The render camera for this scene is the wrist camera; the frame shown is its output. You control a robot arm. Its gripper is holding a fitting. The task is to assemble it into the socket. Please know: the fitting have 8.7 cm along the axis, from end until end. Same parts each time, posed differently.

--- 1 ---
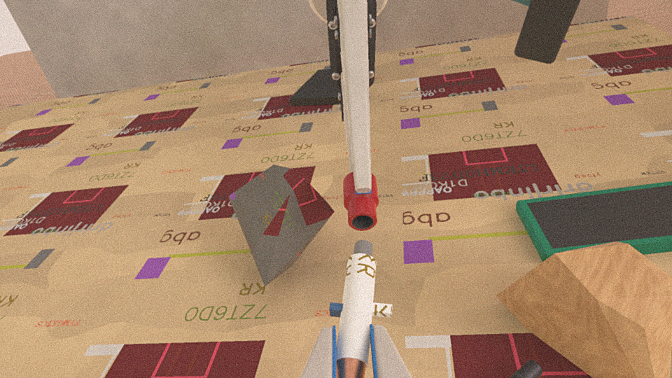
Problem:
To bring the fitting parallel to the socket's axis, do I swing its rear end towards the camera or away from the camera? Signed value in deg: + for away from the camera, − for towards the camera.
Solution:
-2

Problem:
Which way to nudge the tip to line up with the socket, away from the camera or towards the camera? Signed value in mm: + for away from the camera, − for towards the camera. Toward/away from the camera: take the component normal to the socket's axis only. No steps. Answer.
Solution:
-2.9
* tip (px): (363, 245)
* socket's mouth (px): (362, 222)

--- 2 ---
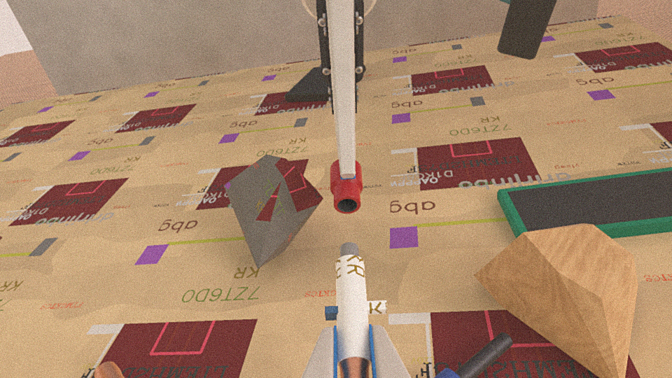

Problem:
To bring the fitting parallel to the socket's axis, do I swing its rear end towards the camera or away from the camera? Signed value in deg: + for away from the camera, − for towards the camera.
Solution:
0

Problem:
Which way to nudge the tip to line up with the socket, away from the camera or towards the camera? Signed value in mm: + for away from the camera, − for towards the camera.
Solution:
0.0
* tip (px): (349, 247)
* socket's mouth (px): (347, 205)

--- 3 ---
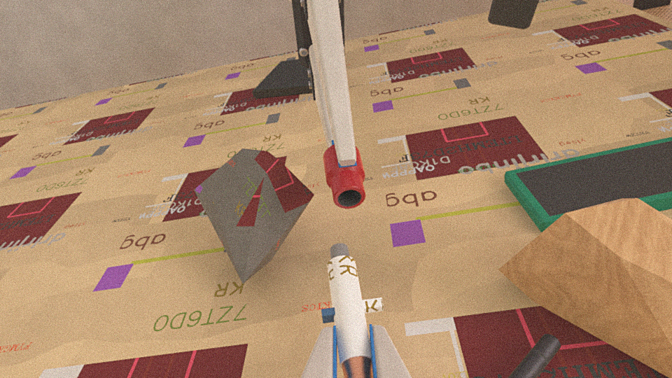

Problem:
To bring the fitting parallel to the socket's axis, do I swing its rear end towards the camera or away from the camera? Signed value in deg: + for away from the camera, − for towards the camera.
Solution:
0

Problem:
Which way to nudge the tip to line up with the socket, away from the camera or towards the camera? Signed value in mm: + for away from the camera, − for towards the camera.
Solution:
-25.7
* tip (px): (338, 248)
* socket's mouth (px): (349, 198)

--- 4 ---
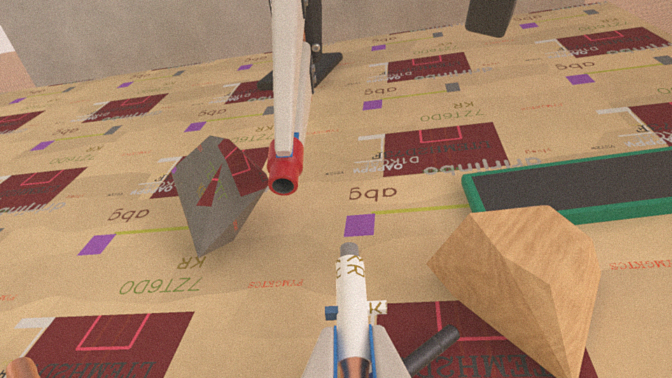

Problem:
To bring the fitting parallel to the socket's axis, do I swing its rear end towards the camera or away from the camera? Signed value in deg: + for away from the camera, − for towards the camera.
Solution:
0

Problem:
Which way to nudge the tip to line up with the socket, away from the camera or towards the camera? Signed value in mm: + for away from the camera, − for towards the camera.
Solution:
-16.4
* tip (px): (349, 247)
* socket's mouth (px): (283, 186)

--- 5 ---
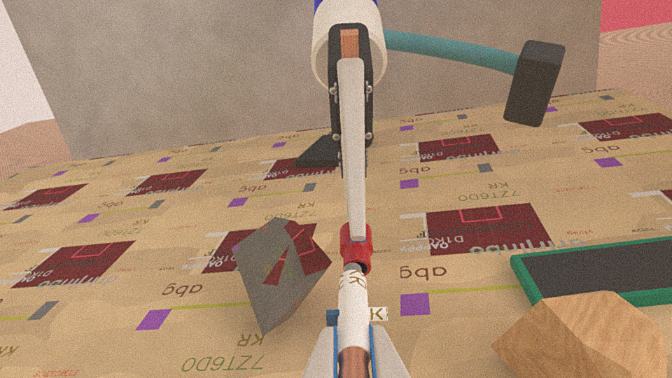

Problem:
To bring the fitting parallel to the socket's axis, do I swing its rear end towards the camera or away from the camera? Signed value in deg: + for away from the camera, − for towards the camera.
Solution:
11

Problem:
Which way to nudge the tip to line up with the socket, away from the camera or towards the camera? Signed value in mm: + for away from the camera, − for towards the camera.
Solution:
2.7
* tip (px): (352, 269)
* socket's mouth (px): (357, 268)

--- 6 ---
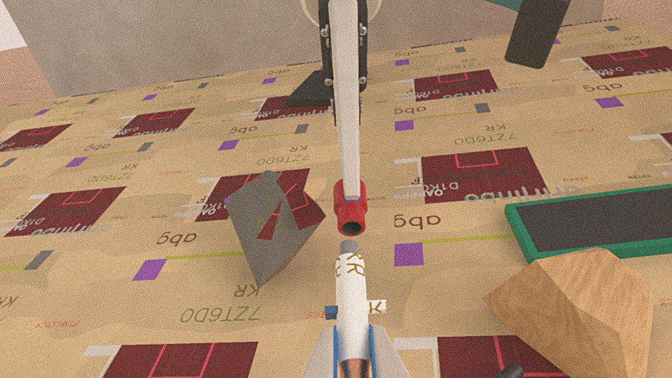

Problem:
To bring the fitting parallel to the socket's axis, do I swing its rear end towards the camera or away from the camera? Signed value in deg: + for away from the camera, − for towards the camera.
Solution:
-2

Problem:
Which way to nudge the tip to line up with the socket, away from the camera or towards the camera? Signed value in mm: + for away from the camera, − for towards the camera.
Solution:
3.4
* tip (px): (348, 244)
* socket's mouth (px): (351, 228)

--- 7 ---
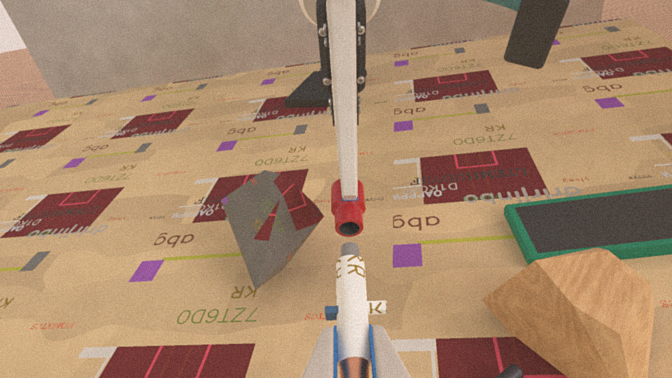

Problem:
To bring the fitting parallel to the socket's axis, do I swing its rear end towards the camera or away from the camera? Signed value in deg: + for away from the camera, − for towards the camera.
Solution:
0

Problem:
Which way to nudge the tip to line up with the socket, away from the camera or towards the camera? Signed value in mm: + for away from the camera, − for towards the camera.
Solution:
-0.1
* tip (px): (349, 247)
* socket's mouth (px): (349, 228)

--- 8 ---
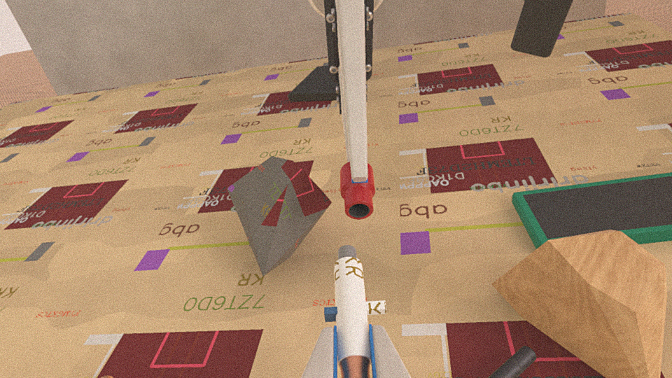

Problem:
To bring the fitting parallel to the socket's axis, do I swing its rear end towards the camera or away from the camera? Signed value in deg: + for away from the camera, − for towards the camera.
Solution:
3

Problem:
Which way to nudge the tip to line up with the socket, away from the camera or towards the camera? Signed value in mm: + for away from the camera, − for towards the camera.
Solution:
-8.0
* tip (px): (347, 250)
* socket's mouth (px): (359, 210)
